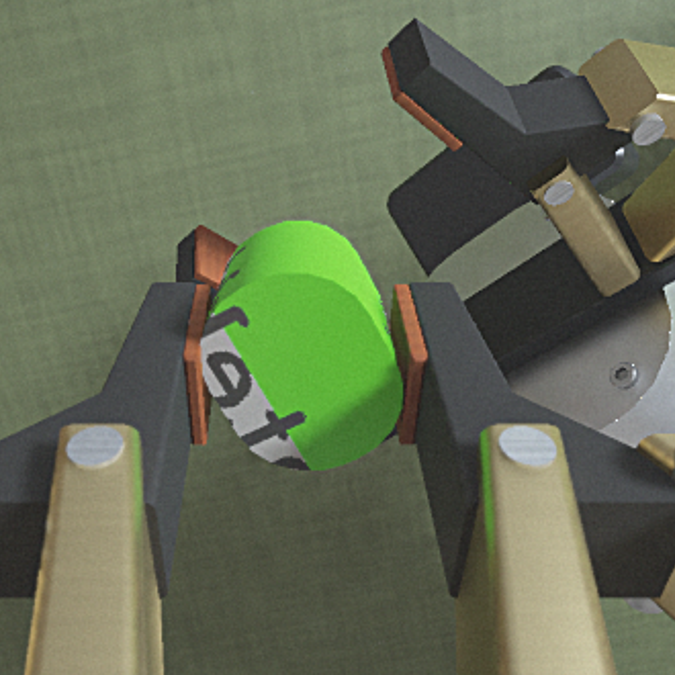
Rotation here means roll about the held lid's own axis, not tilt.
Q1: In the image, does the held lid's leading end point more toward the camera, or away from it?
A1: Away

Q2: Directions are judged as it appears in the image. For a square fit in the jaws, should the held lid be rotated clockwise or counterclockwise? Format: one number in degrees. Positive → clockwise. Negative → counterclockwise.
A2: 29
